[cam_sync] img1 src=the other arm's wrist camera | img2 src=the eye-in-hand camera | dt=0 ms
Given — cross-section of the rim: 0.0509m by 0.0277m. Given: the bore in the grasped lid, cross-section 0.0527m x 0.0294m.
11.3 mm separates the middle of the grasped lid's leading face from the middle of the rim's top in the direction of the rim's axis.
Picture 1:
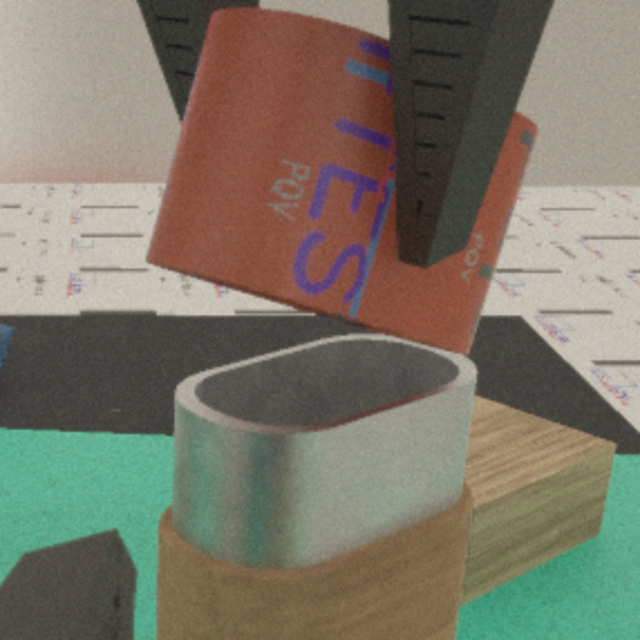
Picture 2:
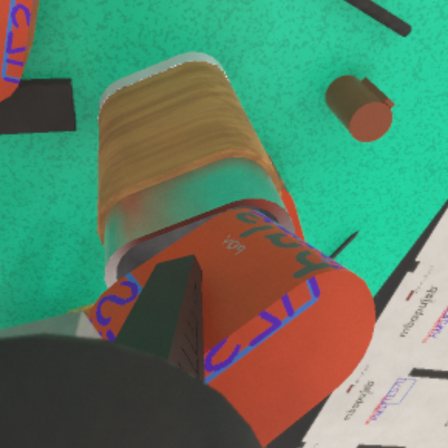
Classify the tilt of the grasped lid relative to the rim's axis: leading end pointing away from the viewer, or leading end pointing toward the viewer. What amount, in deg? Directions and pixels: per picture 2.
Away, 7°

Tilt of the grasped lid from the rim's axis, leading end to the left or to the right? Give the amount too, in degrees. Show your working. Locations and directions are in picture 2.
Leading end at (189, 296)
30 mm back along its center line: (257, 369)
If it were straight, that would be at (209, 401)
The difference has a component of 53.5 px to the right
At about 5.07 px/mm, that's 53.5 / 5.07 = 10.6 mm
Its tail end leans asin(10.6 / 30) = 21° that way, so its leading end points to the left
Answer: Left, 21°
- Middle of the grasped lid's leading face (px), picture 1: (312, 311)
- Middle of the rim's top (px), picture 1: (330, 378)
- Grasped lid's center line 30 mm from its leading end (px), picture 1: (373, 102)
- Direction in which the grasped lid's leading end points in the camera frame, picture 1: [-0.27, 0.95, 0.15]
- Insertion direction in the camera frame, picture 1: [-0.02, 0.90, 0.43]
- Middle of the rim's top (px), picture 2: (201, 260)
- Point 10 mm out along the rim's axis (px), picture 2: (207, 286)
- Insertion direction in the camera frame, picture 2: [-0.14, -0.55, 0.83]
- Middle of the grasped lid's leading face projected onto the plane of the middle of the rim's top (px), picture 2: (183, 265)
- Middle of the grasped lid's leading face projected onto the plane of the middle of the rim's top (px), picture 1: (307, 385)

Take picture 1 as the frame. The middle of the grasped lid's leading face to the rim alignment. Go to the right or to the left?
Right
